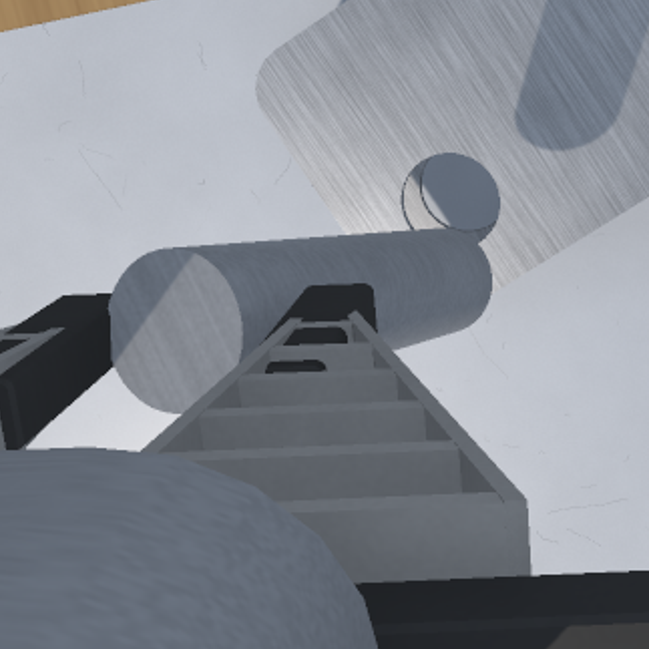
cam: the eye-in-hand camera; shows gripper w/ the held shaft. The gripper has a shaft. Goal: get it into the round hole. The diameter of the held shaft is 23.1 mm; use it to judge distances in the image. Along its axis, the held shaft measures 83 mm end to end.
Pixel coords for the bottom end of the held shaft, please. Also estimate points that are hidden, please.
(444, 280)

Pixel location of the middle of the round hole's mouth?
(450, 202)

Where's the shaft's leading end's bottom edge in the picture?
(441, 332)

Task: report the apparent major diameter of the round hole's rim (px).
100

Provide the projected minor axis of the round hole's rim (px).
96

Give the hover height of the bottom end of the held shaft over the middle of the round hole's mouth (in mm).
41.1

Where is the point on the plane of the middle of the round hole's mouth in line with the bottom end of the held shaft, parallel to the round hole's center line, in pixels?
(474, 238)

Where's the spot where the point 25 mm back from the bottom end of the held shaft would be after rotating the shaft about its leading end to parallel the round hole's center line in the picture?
(419, 314)

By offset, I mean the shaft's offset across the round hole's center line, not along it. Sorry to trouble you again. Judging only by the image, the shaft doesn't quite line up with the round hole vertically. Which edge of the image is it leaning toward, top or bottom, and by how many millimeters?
Bottom, 9.5 mm

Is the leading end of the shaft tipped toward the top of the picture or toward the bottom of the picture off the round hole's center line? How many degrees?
10° down

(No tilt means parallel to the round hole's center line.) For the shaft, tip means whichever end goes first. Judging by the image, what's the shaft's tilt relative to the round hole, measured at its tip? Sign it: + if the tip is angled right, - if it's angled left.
16°
